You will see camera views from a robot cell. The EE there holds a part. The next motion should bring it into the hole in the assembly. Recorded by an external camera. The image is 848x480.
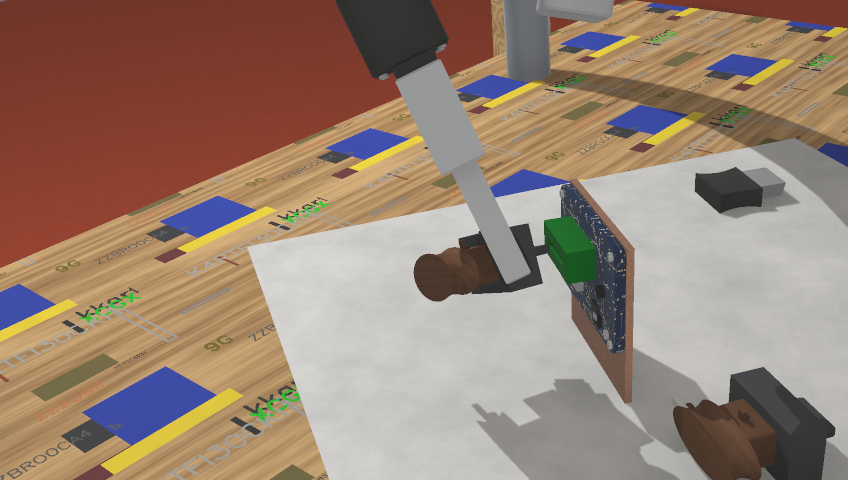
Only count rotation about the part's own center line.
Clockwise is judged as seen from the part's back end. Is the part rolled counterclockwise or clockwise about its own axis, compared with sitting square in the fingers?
counterclockwise
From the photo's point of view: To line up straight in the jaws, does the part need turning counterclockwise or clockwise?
clockwise
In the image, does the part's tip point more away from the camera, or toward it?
away
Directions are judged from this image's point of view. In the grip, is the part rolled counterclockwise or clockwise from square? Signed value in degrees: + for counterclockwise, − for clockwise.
7
